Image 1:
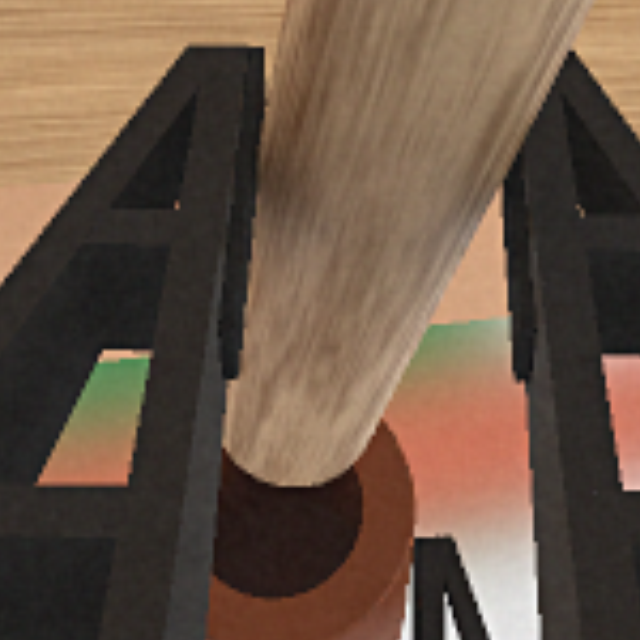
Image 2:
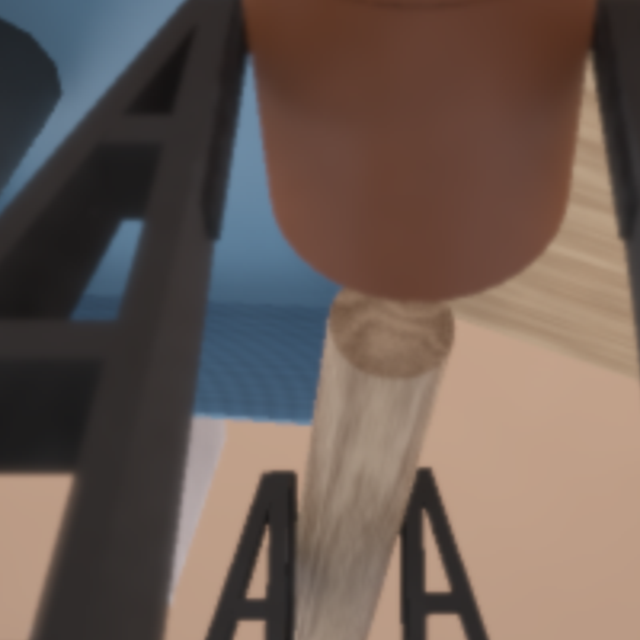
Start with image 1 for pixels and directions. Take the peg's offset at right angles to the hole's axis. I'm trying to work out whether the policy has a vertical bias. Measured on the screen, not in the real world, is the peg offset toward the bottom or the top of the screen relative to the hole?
Top

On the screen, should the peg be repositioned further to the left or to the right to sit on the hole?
It should be repositioned further to the left.

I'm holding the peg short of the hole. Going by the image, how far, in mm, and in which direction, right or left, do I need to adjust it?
3.0 mm, left

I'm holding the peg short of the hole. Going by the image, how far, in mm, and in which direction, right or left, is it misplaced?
3.0 mm, right

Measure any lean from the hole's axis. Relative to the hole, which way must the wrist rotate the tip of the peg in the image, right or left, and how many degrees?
Right, 8.1 degrees

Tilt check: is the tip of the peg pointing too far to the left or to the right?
left

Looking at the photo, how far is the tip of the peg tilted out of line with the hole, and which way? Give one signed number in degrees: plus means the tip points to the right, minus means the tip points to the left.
-8.1°
